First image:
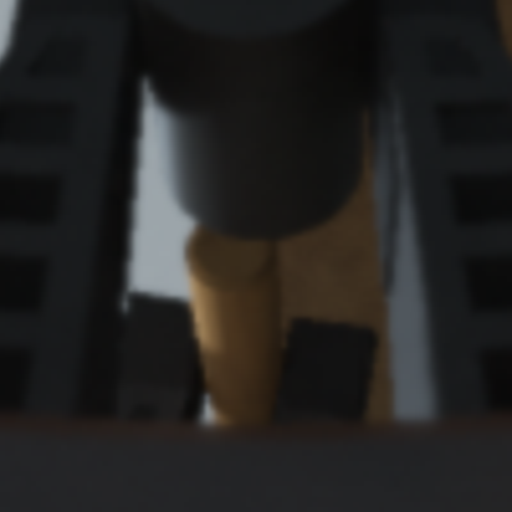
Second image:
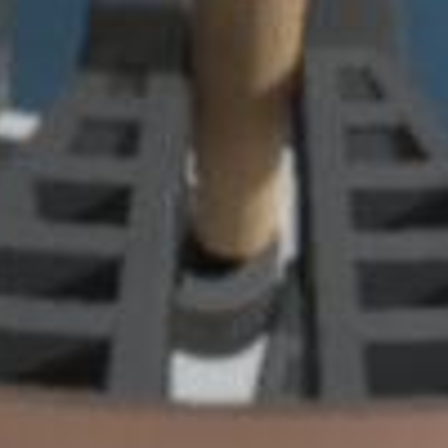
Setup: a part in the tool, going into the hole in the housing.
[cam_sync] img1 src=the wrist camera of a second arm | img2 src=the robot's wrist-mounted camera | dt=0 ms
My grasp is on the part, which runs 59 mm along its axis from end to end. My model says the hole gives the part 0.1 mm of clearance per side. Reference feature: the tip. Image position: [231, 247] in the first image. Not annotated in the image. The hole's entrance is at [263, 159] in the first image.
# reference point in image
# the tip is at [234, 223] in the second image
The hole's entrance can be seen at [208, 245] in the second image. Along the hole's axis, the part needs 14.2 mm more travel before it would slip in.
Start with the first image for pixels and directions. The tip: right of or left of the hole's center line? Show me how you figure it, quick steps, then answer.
Tip at [231, 247], hole at [263, 159]
Gap along the axis ≈ 14.2 mm
Pushed straight in, it lands at [223, 170]
Its miss has a component of 40.4 px left
Scale that way ≈ 11.87 px/mm
Offset = 40.4 / 11.87 = 3.4 mm
=> left

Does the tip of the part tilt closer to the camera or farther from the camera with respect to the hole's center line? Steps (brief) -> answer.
Tip at [231, 247]
50 mm back along its center line: [249, 414]
If it were straight, that would be at [251, 439]
The difference has a component of 24.7 px farther from the camera
At about 7.29 px/mm, that's 24.7 / 7.29 = 3.4 mm
Its rear end leans asin(3.4 / 50) = 4° that way, so its tip points closer to the camera
=> closer
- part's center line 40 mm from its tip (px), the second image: [244, 53]
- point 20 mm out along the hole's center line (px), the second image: [205, 192]
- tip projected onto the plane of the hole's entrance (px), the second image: [234, 258]

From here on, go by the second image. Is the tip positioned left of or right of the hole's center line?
right

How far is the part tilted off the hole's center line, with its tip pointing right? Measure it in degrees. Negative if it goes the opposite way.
-1
